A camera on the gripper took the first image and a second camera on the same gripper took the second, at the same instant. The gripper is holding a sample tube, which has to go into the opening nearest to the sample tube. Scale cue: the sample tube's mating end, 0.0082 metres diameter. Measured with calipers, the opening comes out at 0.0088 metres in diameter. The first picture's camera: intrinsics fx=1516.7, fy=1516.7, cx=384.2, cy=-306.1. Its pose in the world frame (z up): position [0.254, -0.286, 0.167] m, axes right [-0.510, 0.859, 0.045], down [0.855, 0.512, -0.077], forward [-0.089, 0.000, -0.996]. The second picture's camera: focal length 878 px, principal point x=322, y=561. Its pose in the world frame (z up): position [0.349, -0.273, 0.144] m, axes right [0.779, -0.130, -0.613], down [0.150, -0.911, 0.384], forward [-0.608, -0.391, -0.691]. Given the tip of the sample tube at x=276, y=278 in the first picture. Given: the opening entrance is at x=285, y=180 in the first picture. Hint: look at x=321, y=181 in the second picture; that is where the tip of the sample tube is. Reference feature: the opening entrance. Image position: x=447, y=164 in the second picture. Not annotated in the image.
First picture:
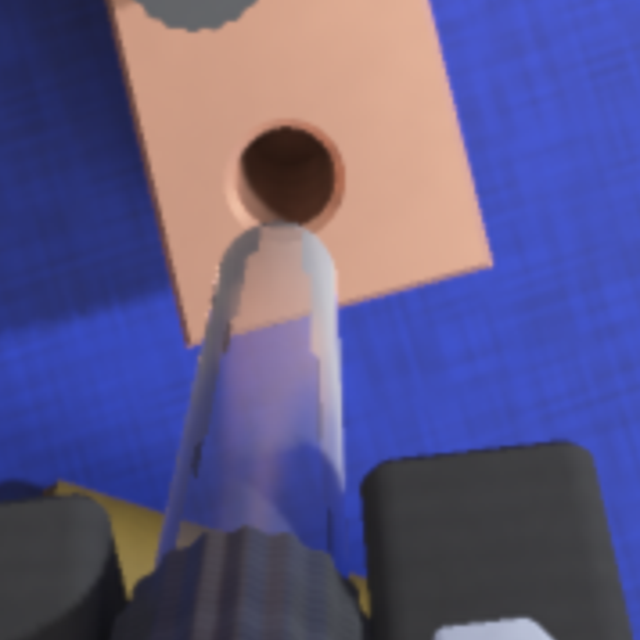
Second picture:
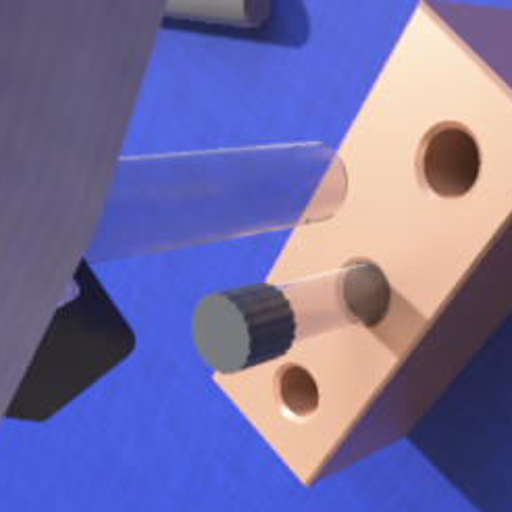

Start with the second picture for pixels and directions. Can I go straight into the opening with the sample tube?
Yes. It's lined up and straight, so push it straight in.
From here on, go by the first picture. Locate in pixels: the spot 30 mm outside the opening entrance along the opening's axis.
x=276, y=288
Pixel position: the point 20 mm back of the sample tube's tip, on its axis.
x=266, y=392
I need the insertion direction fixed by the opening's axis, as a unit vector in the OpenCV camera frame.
[-0.05, 0.08, 1.00]
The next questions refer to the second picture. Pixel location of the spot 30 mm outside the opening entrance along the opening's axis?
x=307, y=183
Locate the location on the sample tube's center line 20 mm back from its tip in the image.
x=193, y=198
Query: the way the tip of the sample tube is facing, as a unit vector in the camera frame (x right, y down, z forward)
[0.61, -0.38, 0.69]
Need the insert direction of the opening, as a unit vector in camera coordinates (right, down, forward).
[0.61, -0.38, 0.69]
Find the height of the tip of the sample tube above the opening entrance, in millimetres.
27.6
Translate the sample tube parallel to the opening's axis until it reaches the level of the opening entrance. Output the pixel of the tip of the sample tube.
x=448, y=164
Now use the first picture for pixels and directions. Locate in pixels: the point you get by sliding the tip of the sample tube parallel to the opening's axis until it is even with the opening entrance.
x=284, y=180
